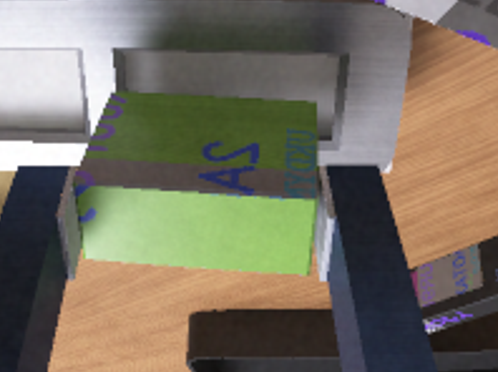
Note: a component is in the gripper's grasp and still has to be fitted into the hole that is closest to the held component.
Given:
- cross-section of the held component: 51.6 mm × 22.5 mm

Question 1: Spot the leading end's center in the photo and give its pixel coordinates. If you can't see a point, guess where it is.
[213, 132]

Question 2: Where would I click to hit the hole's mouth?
[230, 101]

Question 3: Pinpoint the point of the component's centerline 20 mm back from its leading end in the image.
[204, 177]

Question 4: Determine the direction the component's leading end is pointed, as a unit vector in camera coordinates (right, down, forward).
[0.11, -0.55, 0.83]

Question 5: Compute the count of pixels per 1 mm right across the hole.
3.9

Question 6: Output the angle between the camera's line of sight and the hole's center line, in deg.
32

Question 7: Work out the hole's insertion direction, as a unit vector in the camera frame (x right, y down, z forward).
[0.06, -0.57, 0.82]

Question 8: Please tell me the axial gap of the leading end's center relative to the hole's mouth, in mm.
3.0

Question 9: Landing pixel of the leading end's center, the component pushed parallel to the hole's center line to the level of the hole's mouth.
[213, 126]

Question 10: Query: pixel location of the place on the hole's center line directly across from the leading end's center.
[229, 107]

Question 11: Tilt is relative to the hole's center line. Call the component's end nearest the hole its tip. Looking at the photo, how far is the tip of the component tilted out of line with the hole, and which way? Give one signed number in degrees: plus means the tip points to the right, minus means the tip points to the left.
3°

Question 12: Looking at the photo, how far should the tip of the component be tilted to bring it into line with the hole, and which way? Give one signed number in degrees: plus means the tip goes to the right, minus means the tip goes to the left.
-3°

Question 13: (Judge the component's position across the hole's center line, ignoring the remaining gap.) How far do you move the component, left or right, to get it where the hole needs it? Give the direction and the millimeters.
3.6 mm right

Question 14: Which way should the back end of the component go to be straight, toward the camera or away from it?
Away from the camera, by 2°.

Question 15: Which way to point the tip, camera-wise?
Toward the camera.

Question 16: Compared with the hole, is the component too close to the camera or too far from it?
Too far

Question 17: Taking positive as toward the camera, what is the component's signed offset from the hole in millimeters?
-8.1 mm
